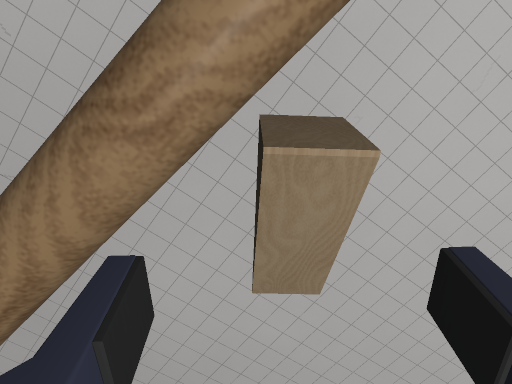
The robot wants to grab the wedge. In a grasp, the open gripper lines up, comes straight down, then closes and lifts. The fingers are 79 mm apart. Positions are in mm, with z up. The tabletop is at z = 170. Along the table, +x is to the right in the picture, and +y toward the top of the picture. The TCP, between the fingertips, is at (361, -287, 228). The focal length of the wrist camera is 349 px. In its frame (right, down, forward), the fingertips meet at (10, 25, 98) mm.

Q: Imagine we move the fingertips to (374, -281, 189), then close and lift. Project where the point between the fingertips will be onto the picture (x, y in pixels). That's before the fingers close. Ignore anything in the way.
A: (317, 204)

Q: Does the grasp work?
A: Yes.

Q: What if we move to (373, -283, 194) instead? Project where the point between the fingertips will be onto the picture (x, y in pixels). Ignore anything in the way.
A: (316, 215)

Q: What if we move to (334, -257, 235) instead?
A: (180, 199)

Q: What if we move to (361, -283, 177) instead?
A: (278, 195)
